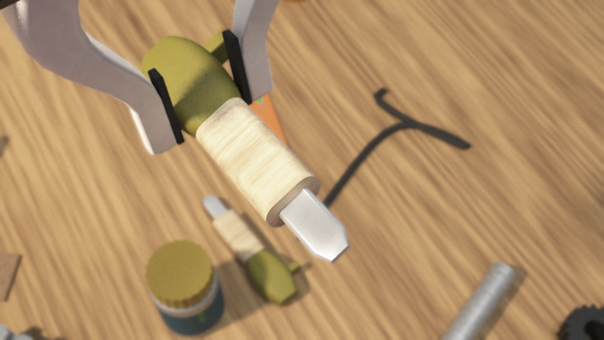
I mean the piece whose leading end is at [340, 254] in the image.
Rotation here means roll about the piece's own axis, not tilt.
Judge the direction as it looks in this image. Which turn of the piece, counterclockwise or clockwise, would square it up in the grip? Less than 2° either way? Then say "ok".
Clockwise

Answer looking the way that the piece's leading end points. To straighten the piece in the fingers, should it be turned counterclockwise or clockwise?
Counterclockwise

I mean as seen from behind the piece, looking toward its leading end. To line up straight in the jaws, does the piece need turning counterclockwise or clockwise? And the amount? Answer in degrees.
Counterclockwise, 20°

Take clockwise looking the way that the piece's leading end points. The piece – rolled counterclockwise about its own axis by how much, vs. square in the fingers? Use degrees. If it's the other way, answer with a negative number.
-20
